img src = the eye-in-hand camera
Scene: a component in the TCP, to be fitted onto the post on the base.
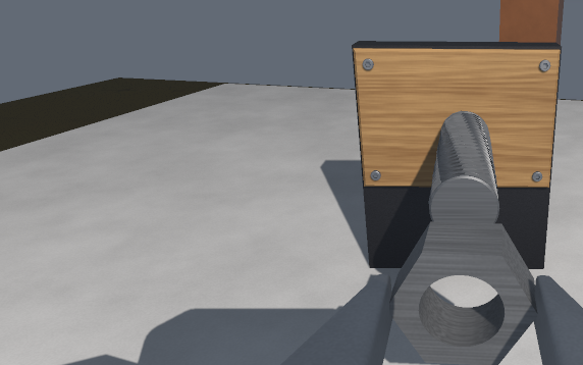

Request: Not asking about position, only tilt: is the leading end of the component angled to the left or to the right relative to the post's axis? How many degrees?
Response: Right, 3°
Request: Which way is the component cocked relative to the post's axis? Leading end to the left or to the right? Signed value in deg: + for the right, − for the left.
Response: 3
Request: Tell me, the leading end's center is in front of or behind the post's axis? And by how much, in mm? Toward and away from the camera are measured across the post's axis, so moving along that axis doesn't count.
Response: Behind, 16.2 mm
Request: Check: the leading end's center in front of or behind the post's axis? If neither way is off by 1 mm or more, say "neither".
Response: Behind
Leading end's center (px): [465, 275]
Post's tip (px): [464, 209]
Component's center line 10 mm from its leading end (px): [463, 296]
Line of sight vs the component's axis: 32°
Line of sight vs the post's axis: 24°
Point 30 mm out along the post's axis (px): [464, 265]
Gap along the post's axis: 7.6 mm
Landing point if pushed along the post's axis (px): [465, 261]
